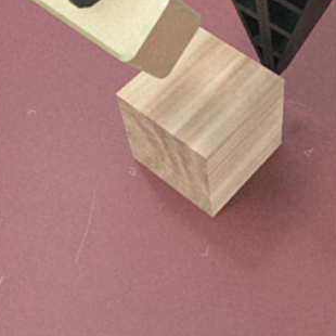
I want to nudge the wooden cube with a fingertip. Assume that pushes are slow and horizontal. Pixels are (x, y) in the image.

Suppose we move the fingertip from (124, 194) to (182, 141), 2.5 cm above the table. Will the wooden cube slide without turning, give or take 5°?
Yes.
